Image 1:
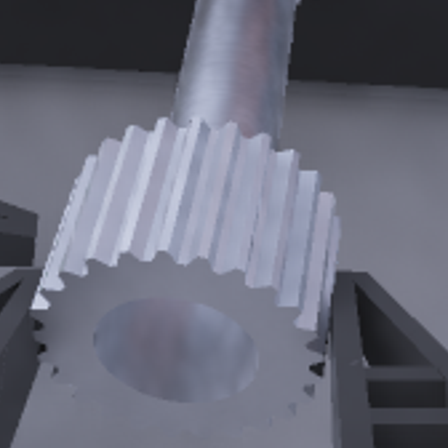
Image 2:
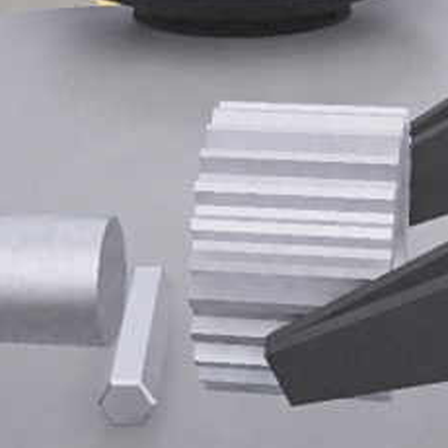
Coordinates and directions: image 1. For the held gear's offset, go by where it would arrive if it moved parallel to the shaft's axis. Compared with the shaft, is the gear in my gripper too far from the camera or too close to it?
It's too close to the camera.

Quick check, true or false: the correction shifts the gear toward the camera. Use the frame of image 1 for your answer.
False

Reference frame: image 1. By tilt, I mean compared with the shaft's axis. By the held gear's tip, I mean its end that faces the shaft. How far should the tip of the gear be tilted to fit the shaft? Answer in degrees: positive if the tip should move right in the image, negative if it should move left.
-2°

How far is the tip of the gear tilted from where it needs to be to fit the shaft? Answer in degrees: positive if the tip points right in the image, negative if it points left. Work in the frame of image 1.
+2°
